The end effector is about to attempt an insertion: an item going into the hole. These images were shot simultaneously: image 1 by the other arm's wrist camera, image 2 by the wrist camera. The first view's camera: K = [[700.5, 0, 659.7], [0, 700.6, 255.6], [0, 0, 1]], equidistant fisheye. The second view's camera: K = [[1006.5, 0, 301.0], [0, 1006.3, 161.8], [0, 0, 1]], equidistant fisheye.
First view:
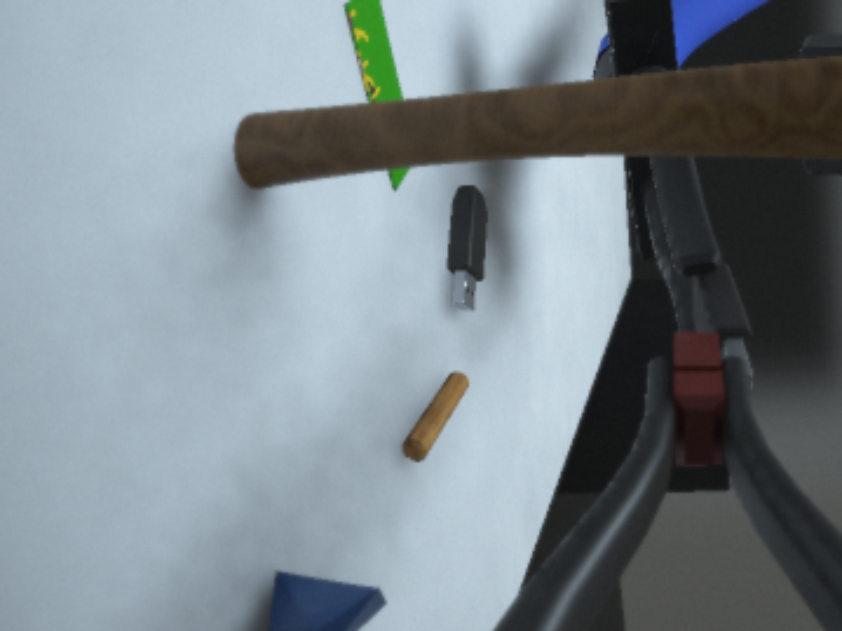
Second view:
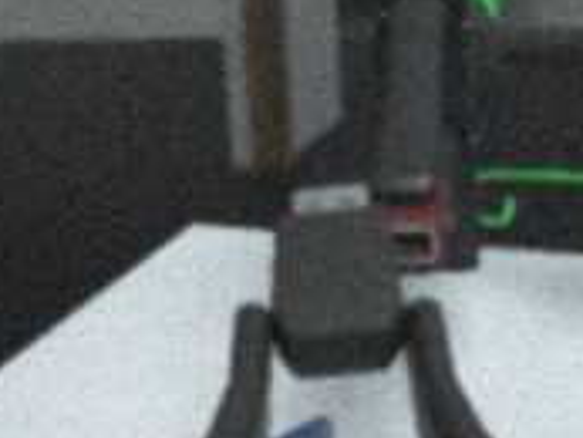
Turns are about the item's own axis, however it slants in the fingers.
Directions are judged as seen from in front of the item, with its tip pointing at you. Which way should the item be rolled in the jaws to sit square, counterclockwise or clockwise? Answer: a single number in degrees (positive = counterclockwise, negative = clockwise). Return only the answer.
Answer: 5
